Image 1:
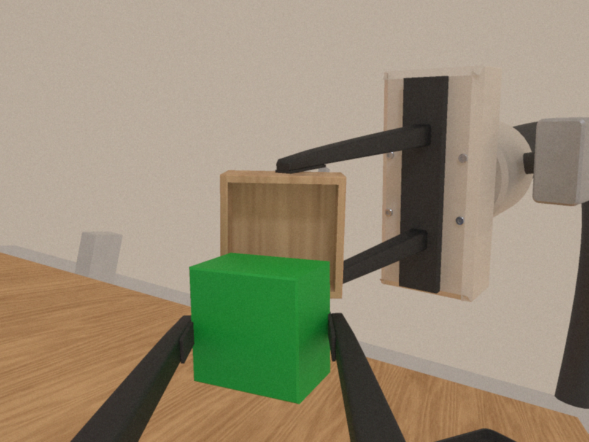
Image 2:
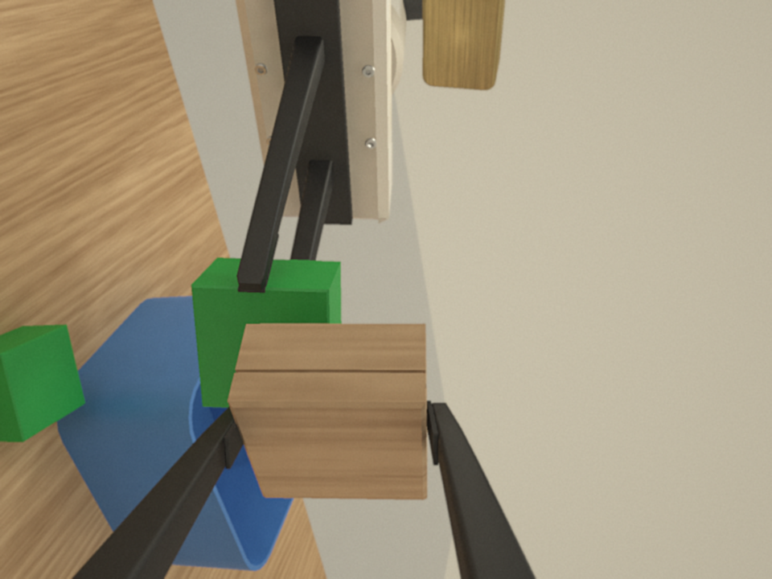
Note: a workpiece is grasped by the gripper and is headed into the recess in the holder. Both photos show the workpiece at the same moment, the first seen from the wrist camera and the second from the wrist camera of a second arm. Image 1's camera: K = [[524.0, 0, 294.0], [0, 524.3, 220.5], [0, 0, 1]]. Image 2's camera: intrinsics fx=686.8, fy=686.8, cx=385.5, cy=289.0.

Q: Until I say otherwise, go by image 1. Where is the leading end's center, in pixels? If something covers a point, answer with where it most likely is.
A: (279, 310)
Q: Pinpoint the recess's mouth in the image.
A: (282, 238)
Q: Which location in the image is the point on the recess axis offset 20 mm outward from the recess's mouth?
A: (280, 250)
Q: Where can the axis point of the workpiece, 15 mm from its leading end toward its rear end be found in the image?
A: (258, 323)
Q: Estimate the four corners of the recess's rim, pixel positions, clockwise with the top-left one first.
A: (227, 182), (338, 184), (335, 291), (227, 289)
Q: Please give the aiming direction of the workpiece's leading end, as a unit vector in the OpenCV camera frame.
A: [0.43, -0.13, 0.89]
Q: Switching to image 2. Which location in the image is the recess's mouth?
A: (344, 377)
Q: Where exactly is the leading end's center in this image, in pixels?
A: (262, 351)
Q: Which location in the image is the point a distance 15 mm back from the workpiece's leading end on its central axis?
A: (274, 329)
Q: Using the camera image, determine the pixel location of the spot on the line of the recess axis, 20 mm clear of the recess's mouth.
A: (349, 320)
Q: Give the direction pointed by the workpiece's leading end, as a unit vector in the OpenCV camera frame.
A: [-0.07, 0.35, -0.93]
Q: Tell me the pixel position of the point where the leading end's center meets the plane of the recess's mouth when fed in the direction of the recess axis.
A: (257, 377)
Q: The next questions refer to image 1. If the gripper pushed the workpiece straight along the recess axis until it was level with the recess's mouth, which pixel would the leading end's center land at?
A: (280, 301)
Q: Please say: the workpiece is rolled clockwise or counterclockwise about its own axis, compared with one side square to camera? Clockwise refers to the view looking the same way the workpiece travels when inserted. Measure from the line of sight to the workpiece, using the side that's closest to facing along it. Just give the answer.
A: Clockwise
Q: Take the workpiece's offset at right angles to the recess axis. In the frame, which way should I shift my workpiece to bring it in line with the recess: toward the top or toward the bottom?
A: top
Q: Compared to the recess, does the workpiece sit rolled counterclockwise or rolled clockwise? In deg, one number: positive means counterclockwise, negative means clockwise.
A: +2
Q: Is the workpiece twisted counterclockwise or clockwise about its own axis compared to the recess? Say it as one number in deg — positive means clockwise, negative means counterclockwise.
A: -2
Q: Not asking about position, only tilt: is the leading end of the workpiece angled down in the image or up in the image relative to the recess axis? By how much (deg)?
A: 1 degree down
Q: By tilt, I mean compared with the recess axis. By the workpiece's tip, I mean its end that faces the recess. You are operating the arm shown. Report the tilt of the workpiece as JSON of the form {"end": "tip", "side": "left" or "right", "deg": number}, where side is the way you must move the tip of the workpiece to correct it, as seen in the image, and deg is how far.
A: {"end": "tip", "side": "left", "deg": 25}
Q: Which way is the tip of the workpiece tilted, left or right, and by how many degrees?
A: Right, 25 degrees
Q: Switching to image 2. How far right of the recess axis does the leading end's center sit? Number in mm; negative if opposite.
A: -22.7
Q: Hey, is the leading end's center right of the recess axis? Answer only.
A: No
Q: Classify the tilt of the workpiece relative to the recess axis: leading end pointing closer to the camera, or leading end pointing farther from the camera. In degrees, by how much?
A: 25 degrees closer
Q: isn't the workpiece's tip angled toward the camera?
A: yes
